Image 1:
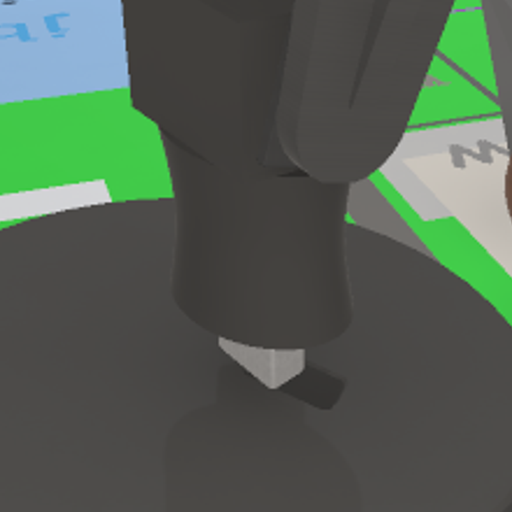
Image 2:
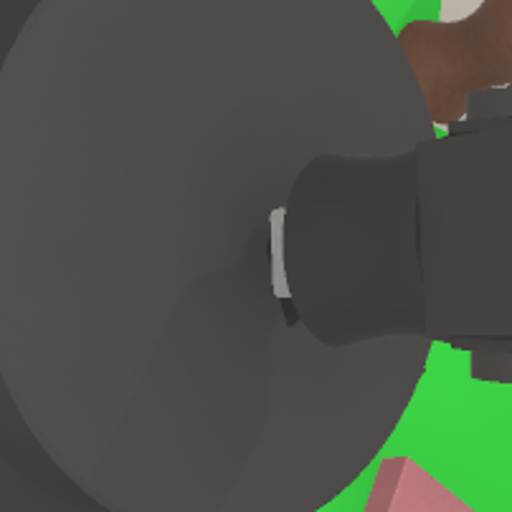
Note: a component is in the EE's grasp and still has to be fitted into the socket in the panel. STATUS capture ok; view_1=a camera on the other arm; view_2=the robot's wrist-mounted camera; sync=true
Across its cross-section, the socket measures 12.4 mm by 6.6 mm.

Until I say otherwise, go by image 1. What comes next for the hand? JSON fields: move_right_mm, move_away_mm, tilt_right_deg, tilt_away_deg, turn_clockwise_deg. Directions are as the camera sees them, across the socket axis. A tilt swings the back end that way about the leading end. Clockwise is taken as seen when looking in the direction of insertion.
{"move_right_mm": 4.4, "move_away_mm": -0.8, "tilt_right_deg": 3, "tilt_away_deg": -1, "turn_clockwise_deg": -20}
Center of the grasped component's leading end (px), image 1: [264, 359]
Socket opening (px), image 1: [299, 377]
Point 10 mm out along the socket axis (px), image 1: [303, 311]
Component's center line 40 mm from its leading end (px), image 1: [254, 41]
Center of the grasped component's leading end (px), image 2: [287, 253]
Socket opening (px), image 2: [294, 277]
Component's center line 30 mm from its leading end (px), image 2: [466, 239]
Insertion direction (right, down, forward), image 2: [-0.67, 0.05, 0.74]
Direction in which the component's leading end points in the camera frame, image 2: [-0.65, 0.10, 0.75]
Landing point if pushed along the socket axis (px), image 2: [278, 253]
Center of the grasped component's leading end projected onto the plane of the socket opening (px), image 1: [263, 371]
